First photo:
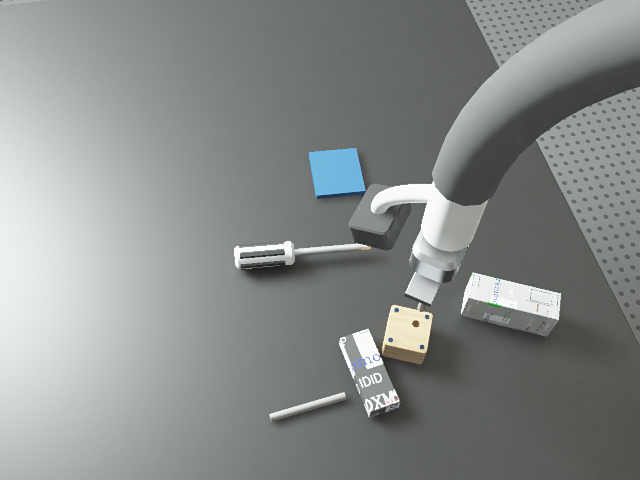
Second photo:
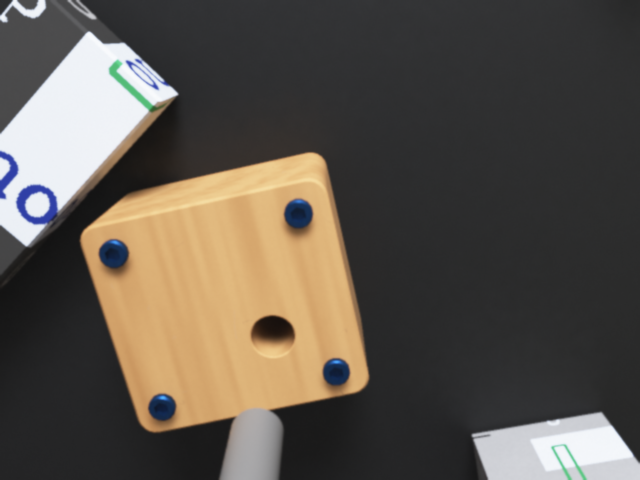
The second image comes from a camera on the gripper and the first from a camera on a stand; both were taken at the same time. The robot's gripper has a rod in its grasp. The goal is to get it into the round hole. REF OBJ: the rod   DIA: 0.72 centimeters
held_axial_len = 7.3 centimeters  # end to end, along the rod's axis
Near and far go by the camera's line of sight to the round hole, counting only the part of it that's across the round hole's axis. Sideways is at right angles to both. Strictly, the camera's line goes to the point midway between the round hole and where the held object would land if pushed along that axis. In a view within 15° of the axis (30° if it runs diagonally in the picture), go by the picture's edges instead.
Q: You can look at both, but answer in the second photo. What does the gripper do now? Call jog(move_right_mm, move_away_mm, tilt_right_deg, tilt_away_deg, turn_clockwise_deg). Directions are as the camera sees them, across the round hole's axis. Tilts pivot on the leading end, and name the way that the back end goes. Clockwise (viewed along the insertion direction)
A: jog(0.0, 0.0, 0, 0, 0)

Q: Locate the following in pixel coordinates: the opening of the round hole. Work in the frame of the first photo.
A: (416, 323)

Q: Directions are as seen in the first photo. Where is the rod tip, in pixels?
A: (421, 308)

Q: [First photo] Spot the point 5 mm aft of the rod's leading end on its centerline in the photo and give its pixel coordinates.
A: (422, 306)

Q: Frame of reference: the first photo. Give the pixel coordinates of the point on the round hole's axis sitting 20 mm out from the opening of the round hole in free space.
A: (419, 314)

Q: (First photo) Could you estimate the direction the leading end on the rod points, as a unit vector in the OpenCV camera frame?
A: [-0.03, 0.54, 0.84]

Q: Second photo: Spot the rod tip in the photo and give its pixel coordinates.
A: (257, 431)

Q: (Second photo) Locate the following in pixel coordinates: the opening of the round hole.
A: (272, 336)

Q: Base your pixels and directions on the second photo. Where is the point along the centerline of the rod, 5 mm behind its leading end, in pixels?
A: (254, 451)

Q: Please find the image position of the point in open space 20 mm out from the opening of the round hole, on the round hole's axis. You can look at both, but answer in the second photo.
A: (264, 389)

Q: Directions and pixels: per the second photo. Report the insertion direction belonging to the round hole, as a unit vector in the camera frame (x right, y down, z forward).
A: [0.00, -0.28, 0.96]

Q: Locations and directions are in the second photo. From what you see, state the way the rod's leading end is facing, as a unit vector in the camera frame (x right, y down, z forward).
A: [0.00, -0.28, 0.96]

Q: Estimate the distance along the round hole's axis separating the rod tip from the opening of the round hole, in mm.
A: 32.2 mm

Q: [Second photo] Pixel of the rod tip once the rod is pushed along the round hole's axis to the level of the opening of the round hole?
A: (272, 336)

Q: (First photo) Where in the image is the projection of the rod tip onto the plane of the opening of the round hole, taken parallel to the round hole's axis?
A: (416, 323)
